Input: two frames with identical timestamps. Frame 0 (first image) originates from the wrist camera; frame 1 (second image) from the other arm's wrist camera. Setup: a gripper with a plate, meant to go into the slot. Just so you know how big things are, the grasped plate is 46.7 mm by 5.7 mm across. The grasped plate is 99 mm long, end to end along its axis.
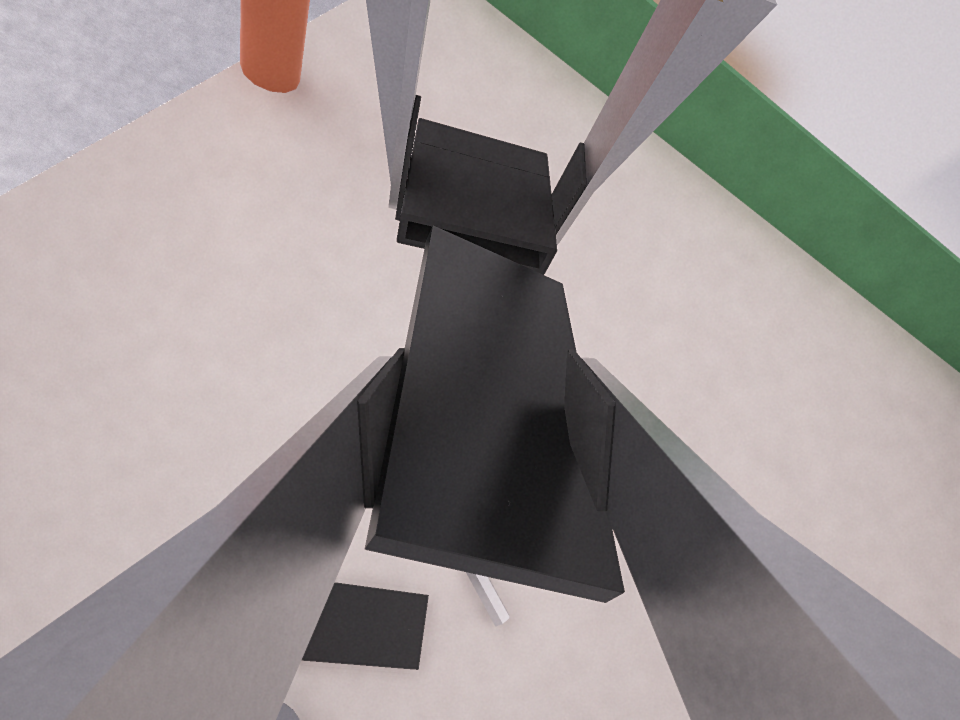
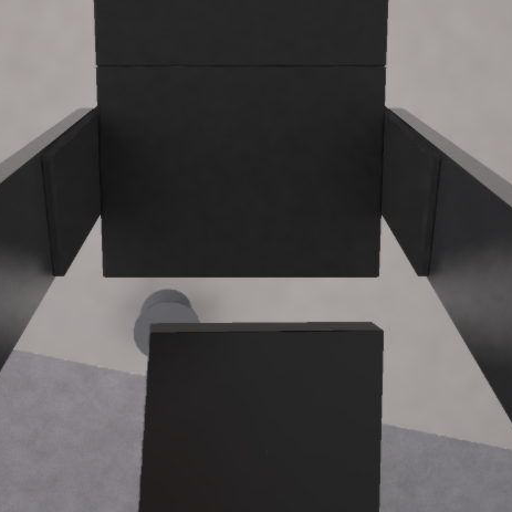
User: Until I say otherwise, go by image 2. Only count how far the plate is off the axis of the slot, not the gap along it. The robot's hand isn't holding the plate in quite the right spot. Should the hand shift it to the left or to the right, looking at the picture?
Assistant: It should shift it to the left.

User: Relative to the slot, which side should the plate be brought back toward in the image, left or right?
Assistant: Left

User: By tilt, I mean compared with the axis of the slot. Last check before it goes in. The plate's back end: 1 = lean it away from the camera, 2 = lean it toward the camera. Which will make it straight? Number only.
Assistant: 1

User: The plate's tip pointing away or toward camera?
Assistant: away

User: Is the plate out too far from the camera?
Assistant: No

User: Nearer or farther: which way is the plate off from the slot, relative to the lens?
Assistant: Nearer

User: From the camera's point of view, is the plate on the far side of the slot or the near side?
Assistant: The near side

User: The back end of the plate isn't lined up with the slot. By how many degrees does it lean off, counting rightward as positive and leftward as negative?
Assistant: -3°

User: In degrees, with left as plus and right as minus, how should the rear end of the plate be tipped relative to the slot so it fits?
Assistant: -3°
